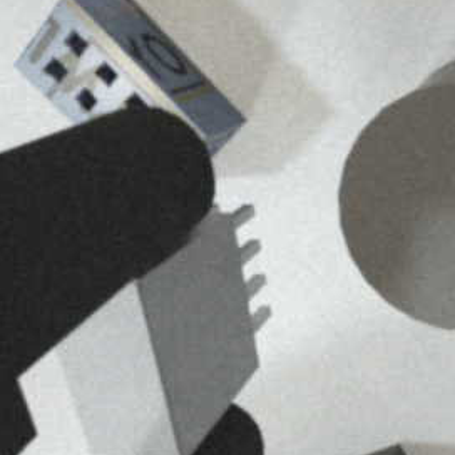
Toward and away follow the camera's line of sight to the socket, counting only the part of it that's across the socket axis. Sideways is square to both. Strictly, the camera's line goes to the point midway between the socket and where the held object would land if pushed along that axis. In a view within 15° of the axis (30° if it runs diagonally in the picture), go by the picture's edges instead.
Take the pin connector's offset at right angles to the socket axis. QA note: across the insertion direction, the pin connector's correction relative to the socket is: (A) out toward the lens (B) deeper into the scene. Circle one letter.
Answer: B
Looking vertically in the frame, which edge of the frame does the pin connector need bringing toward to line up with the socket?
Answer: The top edge
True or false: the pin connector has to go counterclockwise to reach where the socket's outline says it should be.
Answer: True.
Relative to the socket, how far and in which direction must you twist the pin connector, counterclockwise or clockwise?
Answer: Twist it 41° counterclockwise.
